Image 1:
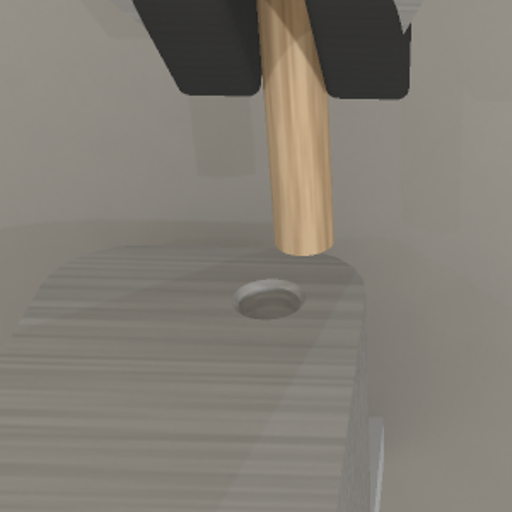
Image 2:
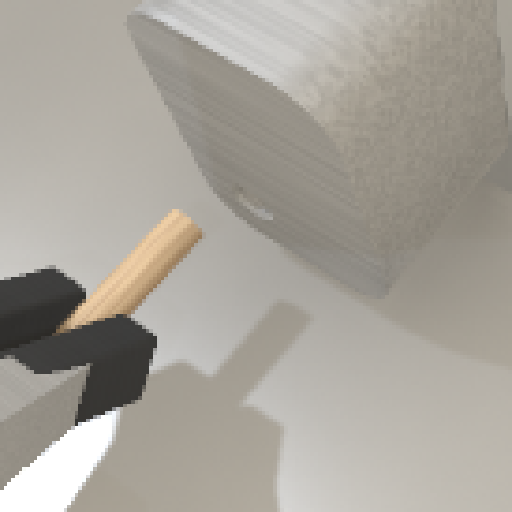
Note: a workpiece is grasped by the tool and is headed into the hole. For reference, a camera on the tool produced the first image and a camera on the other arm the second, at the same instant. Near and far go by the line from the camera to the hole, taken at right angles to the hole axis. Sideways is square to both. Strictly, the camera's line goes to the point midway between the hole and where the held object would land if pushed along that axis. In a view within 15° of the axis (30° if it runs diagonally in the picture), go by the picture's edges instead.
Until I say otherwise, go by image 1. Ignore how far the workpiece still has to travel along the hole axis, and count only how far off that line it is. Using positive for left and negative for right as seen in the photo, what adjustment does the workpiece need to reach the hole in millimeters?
+4.4 mm
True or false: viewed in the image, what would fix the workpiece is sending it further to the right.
False
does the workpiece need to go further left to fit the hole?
yes
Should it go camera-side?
No.
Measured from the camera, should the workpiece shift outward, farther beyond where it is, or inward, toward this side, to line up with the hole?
Outward
